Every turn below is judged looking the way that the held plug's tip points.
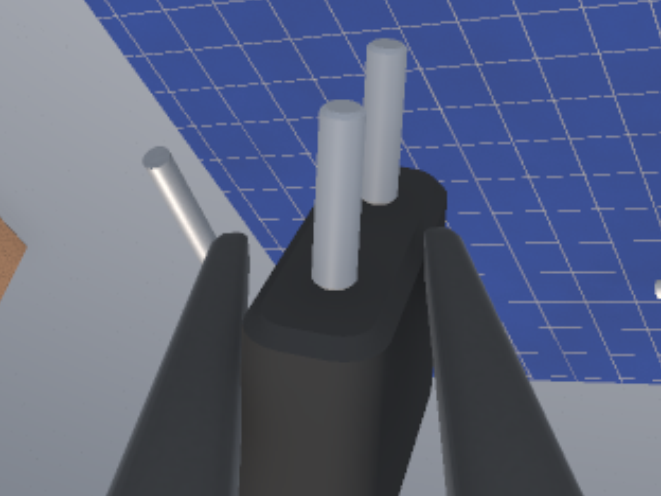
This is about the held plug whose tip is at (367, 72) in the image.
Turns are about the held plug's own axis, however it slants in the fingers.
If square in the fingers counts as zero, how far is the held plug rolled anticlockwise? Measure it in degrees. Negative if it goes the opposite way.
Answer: 15

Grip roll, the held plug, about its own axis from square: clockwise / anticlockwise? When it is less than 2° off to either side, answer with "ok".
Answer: anticlockwise
